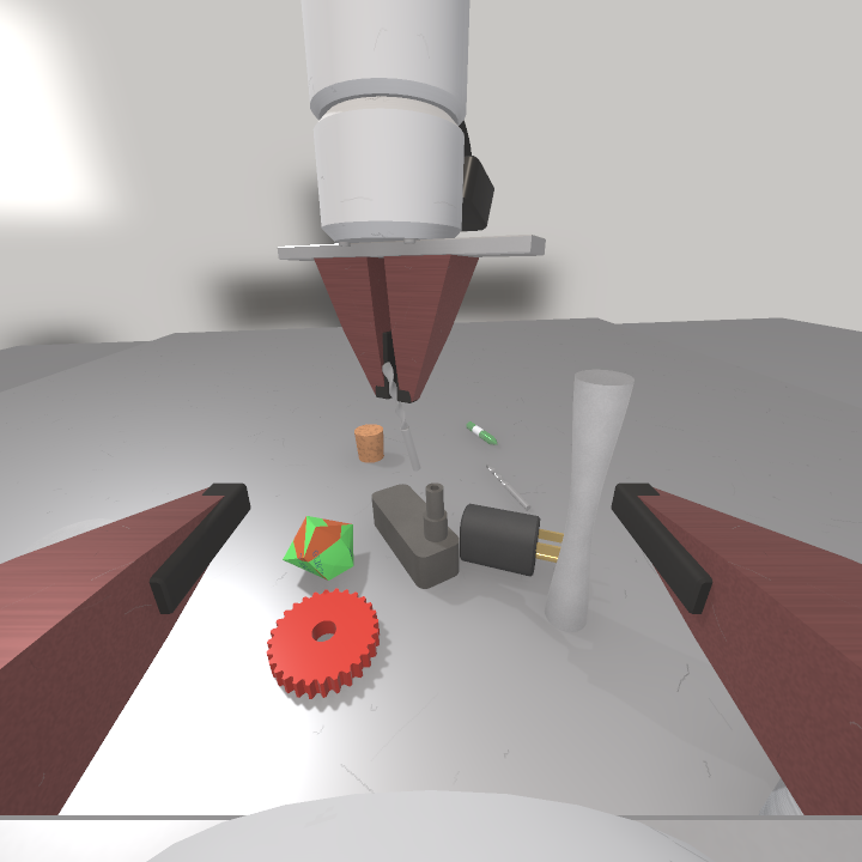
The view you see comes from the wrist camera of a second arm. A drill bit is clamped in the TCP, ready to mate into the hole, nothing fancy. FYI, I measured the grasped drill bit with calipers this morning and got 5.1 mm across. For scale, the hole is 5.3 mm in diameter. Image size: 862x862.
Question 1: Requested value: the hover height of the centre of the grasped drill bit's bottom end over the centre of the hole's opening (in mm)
8.5
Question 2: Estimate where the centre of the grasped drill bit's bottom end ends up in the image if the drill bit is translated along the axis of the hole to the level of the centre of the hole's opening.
(417, 481)
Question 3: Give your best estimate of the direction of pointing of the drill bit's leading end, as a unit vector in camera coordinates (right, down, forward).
[0.18, 0.75, 0.63]
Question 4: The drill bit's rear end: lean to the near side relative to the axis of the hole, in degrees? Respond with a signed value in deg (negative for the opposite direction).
+15
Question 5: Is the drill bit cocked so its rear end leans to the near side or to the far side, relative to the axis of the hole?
Near side
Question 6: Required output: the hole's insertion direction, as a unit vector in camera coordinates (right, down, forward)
[0.03, 0.91, 0.42]
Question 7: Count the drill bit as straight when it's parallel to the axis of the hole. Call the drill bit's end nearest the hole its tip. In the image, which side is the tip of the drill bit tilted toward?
Right
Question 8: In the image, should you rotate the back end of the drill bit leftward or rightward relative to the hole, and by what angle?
Rightward, 9°
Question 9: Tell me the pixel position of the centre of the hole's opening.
(434, 487)
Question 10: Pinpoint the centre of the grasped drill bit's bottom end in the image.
(416, 468)
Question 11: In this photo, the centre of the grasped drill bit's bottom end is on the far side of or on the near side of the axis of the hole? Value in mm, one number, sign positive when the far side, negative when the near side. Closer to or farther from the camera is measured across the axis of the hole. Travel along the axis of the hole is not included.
+8.0
